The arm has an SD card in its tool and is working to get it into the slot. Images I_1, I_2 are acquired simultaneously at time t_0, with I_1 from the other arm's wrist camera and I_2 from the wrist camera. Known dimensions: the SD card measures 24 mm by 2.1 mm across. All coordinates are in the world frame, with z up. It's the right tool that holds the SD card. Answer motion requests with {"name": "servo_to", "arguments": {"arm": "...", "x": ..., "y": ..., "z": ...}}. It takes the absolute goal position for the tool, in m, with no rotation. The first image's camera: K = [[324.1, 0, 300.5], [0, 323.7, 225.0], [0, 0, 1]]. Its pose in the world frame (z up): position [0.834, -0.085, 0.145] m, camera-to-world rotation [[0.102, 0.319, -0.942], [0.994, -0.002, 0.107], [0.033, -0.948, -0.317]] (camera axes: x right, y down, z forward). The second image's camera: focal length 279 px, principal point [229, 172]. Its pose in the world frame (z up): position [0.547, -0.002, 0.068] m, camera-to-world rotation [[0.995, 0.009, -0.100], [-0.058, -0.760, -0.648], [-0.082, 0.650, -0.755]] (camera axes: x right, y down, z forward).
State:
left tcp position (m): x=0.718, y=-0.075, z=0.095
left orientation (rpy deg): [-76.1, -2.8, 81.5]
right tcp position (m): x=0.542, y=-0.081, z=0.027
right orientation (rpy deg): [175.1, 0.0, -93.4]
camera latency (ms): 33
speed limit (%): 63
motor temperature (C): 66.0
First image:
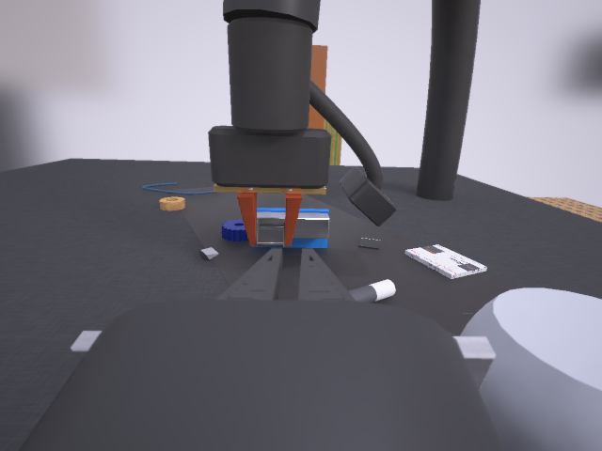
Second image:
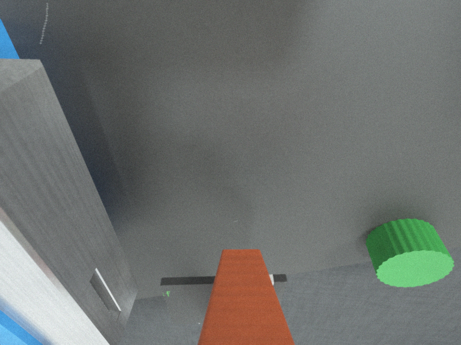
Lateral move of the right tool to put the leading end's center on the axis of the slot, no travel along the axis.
{"name": "servo_to", "arguments": {"arm": "right", "x": 0.542, "y": -0.081, "z": 0.027}}
